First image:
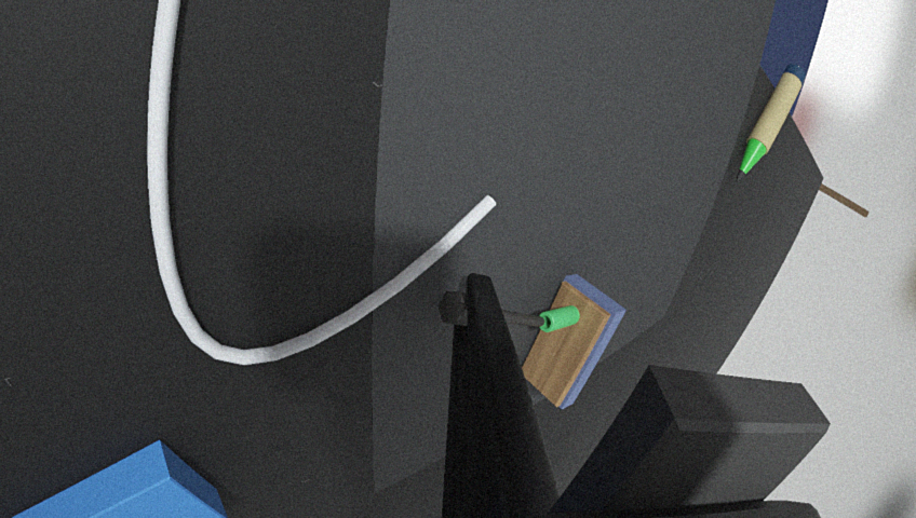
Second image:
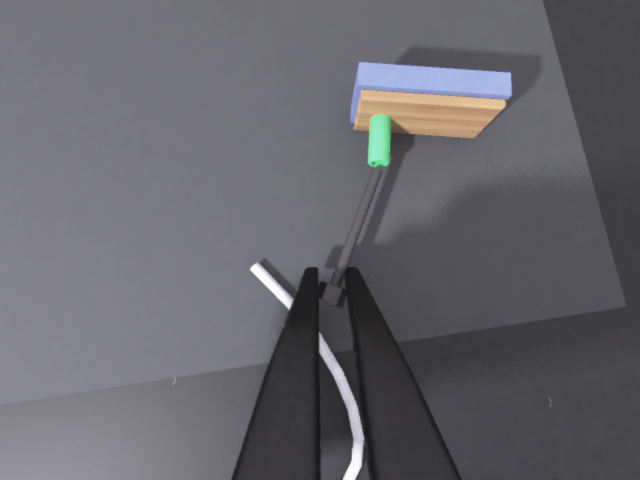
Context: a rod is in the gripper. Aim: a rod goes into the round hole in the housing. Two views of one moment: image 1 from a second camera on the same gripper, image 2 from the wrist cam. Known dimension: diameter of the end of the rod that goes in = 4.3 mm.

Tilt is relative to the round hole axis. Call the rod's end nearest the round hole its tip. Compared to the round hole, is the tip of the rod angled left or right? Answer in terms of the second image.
Right.
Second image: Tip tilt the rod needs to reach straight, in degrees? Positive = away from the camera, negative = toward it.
-3°
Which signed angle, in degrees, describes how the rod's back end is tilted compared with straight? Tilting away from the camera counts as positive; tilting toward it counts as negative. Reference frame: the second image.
-3°
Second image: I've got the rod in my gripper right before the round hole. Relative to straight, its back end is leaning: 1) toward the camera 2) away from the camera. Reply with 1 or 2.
1
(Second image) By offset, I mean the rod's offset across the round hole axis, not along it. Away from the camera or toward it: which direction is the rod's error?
Away from the camera.
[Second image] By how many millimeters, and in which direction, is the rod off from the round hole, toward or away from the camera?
1 mm away from the camera
